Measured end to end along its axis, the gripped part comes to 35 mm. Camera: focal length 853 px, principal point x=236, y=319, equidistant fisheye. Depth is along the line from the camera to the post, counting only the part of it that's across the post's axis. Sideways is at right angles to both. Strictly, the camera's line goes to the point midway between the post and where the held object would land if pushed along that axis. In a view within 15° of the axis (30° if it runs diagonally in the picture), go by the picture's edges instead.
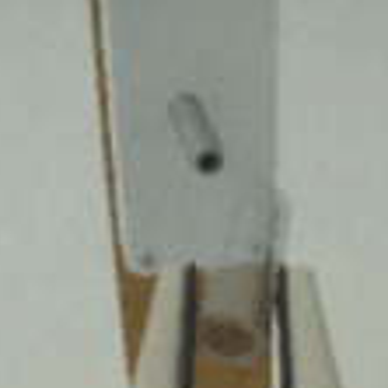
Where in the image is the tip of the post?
x=208, y=162
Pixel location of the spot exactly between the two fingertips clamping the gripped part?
x=236, y=283
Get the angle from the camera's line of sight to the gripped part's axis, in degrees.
40 deg
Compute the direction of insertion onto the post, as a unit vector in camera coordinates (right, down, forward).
[-0.21, -0.57, 0.79]
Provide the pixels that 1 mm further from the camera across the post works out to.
4.6
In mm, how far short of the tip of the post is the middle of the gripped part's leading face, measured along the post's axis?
9.6 mm
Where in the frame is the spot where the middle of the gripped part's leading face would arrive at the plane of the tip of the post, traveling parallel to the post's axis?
x=247, y=183
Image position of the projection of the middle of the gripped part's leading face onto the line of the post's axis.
x=217, y=184
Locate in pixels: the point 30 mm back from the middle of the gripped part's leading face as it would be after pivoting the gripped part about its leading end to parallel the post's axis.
x=302, y=292
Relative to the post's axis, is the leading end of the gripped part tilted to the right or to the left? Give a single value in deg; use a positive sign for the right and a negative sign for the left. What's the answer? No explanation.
24
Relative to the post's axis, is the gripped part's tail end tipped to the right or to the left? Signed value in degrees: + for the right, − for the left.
-24
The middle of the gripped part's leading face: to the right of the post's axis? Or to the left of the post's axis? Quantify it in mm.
Right, 5.2 mm
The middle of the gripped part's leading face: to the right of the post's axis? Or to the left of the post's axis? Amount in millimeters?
Right, 5.2 mm
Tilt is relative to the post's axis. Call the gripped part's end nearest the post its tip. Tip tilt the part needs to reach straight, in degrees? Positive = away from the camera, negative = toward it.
+2°
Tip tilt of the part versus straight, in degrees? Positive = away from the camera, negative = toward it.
-2°
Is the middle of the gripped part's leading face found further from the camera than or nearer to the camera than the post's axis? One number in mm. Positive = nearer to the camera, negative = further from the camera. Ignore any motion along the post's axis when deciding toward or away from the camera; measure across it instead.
-8.0
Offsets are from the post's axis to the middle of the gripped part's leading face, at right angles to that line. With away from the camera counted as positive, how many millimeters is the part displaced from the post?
8.0 mm
